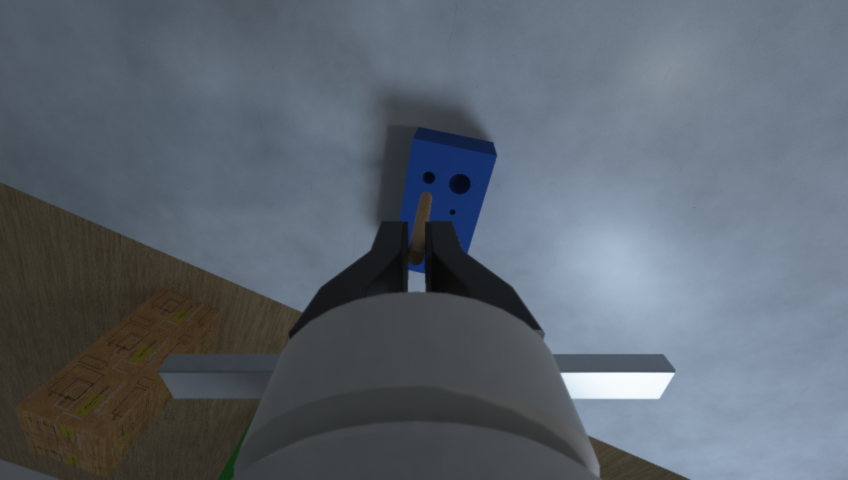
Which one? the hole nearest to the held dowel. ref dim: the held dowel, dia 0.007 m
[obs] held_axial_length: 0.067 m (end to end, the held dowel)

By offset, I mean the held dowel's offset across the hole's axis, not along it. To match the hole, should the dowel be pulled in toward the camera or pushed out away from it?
Pulled in
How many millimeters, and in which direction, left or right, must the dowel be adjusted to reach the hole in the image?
1.5 mm, left
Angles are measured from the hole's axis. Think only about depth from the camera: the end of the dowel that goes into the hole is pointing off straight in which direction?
Away from the camera
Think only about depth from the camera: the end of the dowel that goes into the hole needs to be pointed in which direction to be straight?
Toward the camera
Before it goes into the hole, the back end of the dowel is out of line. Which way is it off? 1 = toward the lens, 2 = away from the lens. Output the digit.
1
